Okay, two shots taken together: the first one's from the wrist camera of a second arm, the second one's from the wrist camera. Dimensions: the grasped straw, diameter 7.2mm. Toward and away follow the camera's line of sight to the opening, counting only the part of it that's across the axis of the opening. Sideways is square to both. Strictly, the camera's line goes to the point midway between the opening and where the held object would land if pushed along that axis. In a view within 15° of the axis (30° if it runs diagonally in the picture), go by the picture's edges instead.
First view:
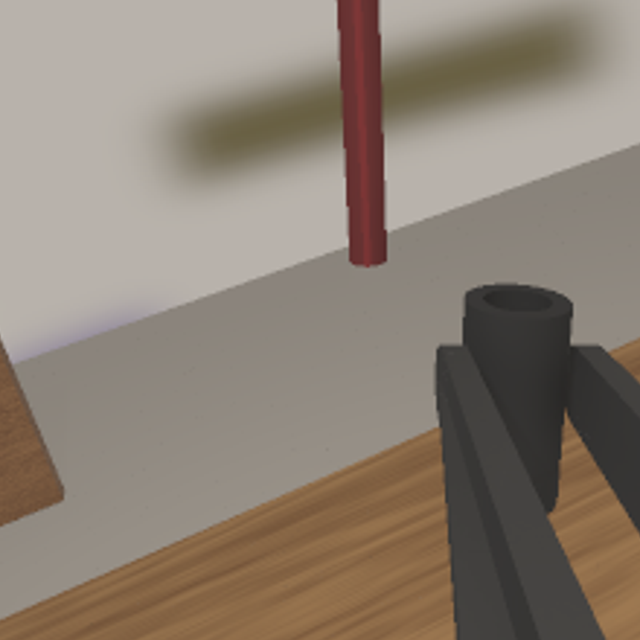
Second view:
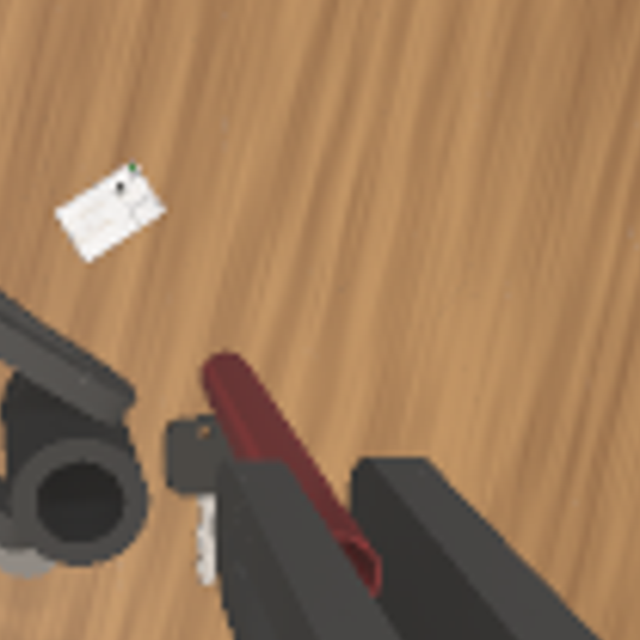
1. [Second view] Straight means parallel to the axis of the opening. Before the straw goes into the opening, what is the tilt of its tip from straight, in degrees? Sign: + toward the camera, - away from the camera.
-7°
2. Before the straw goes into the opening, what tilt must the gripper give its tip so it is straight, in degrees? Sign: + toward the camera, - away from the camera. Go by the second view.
+7°
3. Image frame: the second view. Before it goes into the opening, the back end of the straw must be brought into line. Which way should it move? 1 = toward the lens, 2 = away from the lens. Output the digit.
2
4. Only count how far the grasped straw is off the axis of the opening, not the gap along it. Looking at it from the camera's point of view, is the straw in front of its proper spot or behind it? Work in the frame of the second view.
front
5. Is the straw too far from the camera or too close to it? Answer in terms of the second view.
Too close to the camera, by 13.2 mm.
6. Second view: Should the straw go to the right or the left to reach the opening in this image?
The left
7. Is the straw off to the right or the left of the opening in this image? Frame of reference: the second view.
The right
